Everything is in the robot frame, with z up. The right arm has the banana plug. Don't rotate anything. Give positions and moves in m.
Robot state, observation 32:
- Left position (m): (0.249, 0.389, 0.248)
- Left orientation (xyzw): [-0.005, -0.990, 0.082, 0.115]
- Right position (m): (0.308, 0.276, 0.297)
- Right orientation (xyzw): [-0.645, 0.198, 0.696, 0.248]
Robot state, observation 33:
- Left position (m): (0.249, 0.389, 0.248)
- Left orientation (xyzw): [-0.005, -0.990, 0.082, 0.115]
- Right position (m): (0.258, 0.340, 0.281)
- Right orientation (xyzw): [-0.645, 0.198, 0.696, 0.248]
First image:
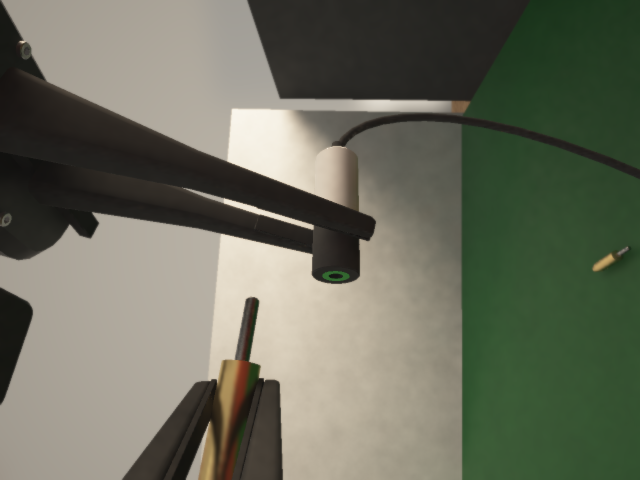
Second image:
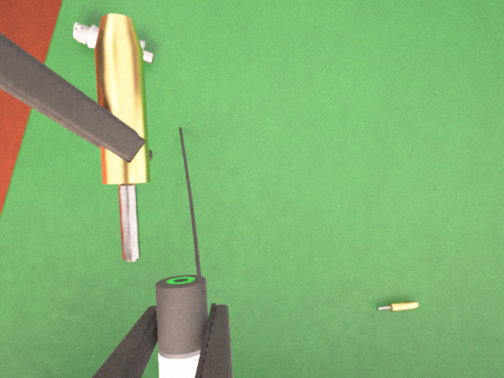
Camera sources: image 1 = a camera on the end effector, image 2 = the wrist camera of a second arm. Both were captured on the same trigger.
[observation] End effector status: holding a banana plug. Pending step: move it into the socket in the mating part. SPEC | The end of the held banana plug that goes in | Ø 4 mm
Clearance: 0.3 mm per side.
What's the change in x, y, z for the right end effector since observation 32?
(-0.050, 0.064, -0.016)
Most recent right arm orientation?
[-0.645, 0.198, 0.696, 0.248]
